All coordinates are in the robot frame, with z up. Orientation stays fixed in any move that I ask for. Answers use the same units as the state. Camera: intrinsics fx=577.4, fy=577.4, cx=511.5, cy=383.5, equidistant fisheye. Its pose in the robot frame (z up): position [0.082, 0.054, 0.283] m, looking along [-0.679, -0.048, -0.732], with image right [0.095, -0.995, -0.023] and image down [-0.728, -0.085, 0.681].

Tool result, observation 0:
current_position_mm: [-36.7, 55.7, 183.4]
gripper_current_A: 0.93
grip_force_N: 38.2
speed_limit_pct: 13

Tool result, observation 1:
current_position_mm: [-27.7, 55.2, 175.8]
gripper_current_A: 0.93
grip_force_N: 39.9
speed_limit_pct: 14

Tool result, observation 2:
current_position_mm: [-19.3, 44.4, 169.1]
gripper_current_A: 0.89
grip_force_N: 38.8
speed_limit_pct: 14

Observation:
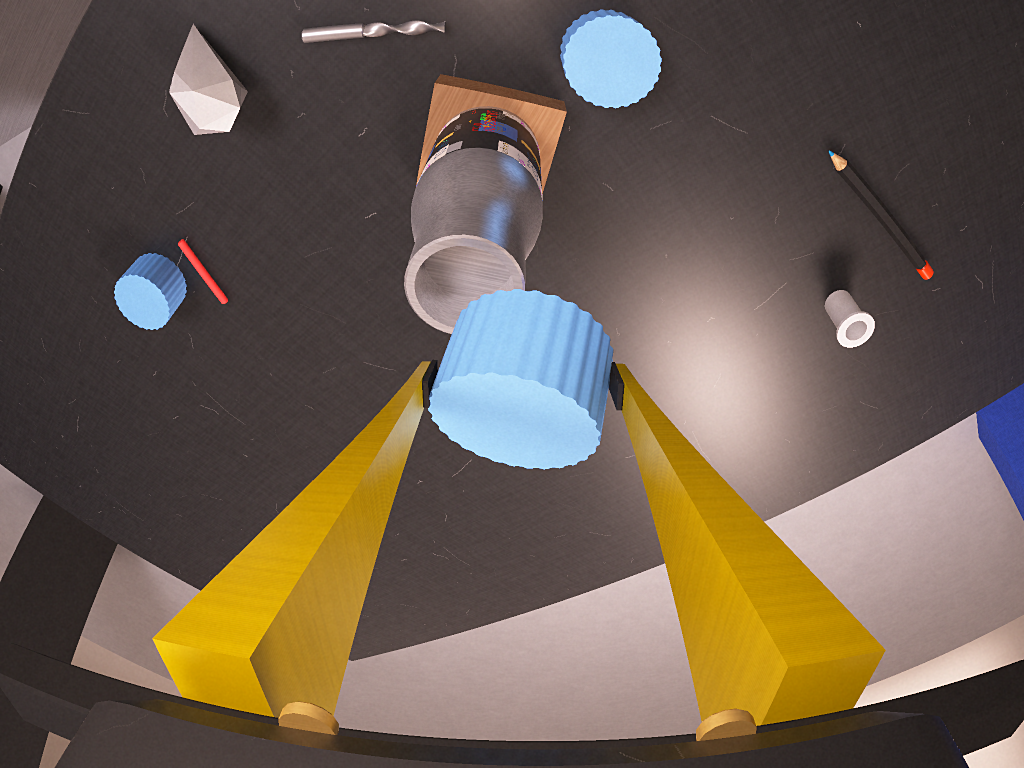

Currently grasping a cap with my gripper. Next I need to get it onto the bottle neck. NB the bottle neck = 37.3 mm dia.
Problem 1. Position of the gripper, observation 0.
[-36.7, 55.7, 183.4]
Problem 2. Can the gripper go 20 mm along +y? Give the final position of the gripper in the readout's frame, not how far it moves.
[-19.3, 64.4, 169.1]
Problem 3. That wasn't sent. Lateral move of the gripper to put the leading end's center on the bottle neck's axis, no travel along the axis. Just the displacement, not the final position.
[-1.1, 21.0, 0.0]
